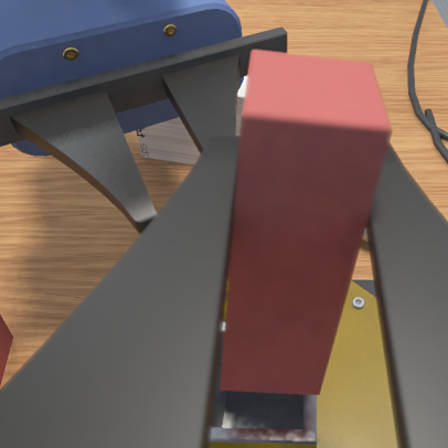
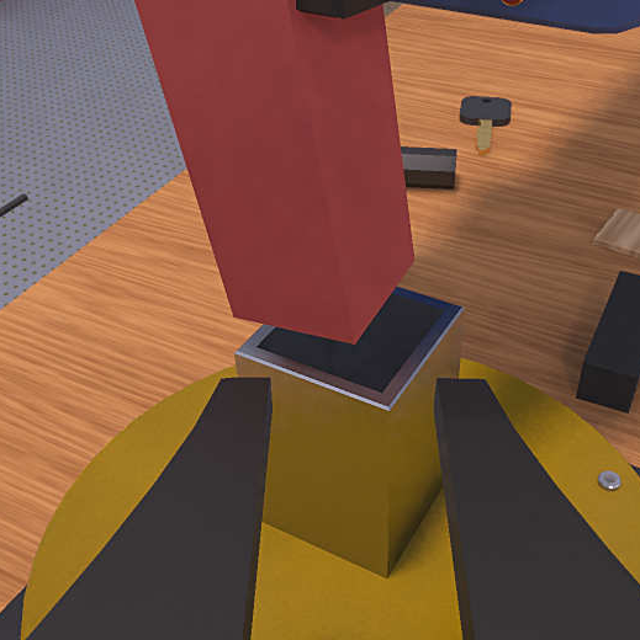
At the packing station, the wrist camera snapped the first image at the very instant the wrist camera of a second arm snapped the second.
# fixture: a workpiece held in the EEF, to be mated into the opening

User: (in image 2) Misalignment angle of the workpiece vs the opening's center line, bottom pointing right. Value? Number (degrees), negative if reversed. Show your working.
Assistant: Bottom at (326, 290)
30 mm back along its center line: (291, 128)
If it were straight, that would be at (317, 126)
The difference has a component of 26.7 px left
At about 6.84 px/mm, that's 26.7 / 6.84 = 3.9 mm
Its rear end leans asin(3.9 / 30) = 7° that way, so its bottom points right
Answer: 7
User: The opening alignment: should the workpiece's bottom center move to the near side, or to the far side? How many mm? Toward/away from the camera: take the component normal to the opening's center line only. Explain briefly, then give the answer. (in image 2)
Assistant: Image 2: bottom at (326, 290), opening at (352, 328)
Image 1: bottom at (271, 348), opening at (257, 376)
Let g be the gap along the axis, d the offset away from image 2's camera, and s the offset to the right in image 2
s ≈ -4.4 mm
In image 2 it looks 6.5 mm out along the axis: 0.77 g + 0.64 d + 0.01 s = 6.5
In image 1 it looks 5.9 mm out along the axis: 0.46 g - 0.82 d - 0.34 s = 5.9
Solving: g = 8.8 mm, d = -0.4 mm
Answer: 0.4 mm to the far side
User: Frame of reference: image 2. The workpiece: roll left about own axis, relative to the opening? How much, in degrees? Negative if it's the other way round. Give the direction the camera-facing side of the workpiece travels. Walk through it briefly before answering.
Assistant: Across its bottom, its midline runs from (271, 280) to (384, 302)
Matched to the opening, that would run from (272, 278) to (383, 303)
So it's rolled about 2° right
Answer: -2
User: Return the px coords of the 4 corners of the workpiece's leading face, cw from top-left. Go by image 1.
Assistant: (231, 307), (313, 312), (317, 394), (221, 389)
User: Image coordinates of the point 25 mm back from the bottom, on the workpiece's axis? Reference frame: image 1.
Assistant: (282, 280)
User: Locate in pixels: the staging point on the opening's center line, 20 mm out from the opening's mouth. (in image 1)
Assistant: (254, 332)
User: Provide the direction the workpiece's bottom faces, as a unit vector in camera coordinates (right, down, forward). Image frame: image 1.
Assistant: [-0.13, 0.83, 0.53]
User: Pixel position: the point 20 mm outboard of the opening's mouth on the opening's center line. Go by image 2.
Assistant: (350, 232)
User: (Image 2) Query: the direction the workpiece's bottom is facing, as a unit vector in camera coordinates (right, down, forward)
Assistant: [0.14, 0.74, 0.65]
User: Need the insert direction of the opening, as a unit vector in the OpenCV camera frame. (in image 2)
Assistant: [0.01, 0.75, 0.66]
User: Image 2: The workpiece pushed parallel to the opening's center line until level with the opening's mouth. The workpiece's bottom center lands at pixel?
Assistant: (328, 330)
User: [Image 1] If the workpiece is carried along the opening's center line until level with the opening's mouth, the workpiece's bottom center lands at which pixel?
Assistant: (271, 366)
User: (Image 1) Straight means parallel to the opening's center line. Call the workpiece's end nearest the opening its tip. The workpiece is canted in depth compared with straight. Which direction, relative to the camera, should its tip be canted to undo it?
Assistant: Away from the camera
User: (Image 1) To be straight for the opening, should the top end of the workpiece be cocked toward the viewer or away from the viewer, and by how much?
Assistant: Toward the viewer, 3°
